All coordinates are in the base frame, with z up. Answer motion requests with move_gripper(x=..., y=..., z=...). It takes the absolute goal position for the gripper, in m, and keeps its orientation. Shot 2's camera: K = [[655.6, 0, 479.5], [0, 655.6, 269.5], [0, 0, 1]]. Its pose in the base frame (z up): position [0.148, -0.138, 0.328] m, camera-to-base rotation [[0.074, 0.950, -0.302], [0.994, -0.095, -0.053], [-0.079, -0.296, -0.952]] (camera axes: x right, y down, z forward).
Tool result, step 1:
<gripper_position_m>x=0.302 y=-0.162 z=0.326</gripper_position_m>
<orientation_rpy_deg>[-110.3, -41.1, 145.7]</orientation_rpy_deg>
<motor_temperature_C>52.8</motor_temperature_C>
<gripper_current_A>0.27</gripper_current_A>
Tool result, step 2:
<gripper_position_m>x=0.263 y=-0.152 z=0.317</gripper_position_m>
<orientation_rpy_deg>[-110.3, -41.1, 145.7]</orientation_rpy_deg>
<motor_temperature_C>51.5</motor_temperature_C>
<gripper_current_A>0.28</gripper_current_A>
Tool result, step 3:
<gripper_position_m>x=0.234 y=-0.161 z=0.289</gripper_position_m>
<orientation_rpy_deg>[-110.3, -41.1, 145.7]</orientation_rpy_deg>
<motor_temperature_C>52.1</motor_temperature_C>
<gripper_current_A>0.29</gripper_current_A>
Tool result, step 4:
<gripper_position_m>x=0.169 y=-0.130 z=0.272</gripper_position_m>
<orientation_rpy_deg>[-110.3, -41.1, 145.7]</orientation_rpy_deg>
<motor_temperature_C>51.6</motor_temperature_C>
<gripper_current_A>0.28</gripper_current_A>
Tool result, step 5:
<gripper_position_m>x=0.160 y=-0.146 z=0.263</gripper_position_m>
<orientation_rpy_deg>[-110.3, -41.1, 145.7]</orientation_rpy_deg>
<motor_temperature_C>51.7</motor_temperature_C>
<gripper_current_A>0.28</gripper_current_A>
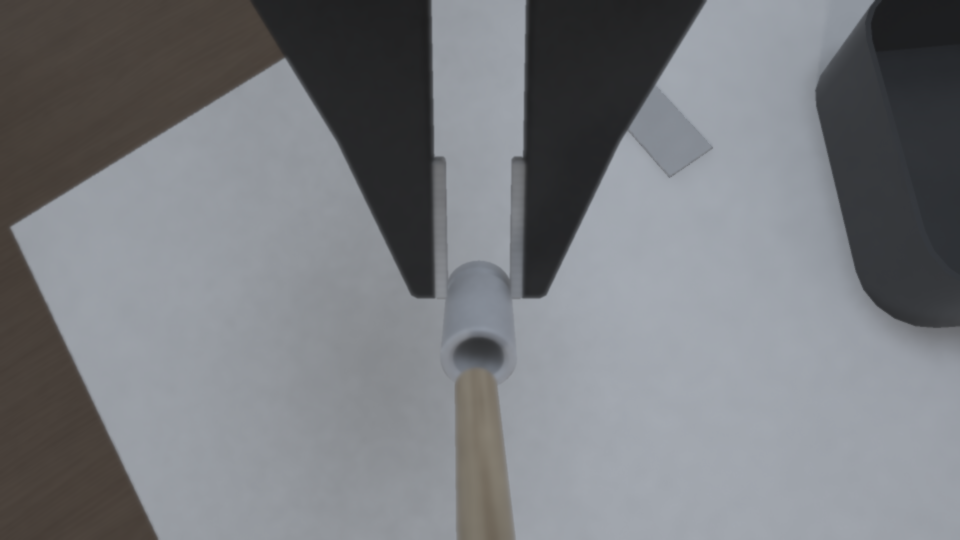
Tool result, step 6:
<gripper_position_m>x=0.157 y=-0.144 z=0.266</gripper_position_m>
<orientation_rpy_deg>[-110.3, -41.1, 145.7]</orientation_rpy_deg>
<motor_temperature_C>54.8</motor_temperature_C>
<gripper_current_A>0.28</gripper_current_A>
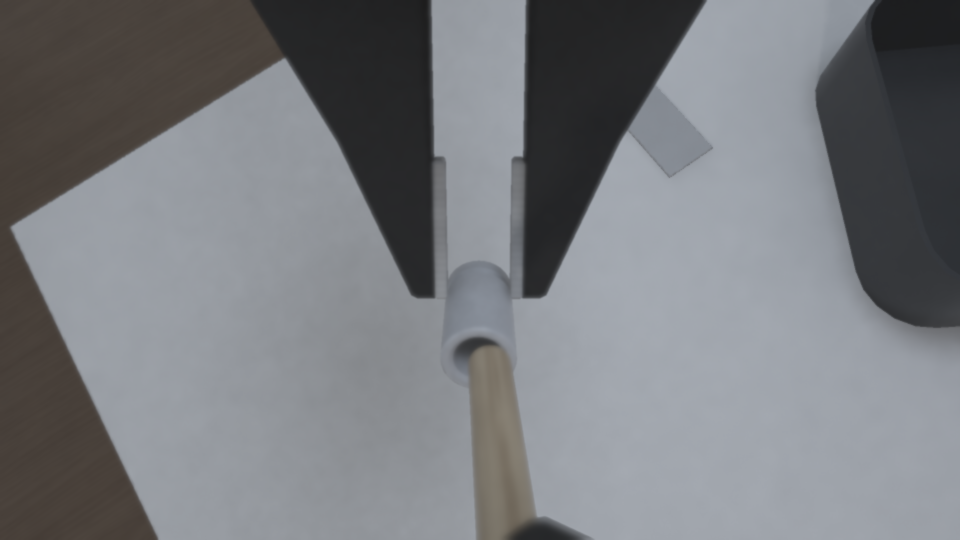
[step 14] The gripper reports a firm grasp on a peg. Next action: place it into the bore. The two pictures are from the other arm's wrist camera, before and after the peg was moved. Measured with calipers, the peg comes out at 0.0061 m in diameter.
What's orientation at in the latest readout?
[-110.3, -41.1, 145.7]
